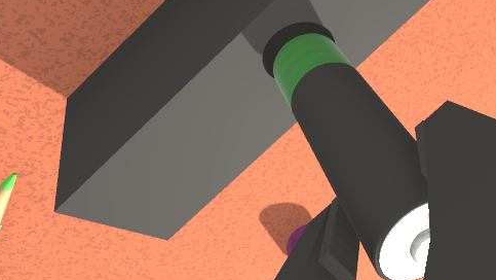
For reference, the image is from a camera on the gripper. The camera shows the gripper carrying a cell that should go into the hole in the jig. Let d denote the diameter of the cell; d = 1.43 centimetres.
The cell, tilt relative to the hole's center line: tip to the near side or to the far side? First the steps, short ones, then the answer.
Tip at (306, 64)
30 mm back along its center line: (363, 148)
If it were straight, that would be at (358, 173)
The difference has a component of 17.4 px to the near side
At about 3.75 px/mm, that's 17.4 / 3.75 = 4.6 mm
Its rear end leans asin(4.6 / 30) = 9° that way, so its tip points to the far side
=> Far side
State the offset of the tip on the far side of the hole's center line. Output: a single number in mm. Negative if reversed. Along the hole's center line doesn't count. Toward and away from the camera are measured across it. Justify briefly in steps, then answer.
Tip at (306, 64), hole at (299, 53)
Gap along the axis ≈ 3.2 mm
Pushed straight in, it lands at (302, 55)
Its miss has a component of 2.9 px to the far side
Scale that way ≈ 3.64 px/mm
Offset = 2.9 / 3.64 = 0.8 mm
=> 0.8
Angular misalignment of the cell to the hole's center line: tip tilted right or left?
Left
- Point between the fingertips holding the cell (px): (388, 171)
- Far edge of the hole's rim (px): (311, 78)
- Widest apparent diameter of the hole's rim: 75 px
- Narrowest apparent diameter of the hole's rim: 57 px
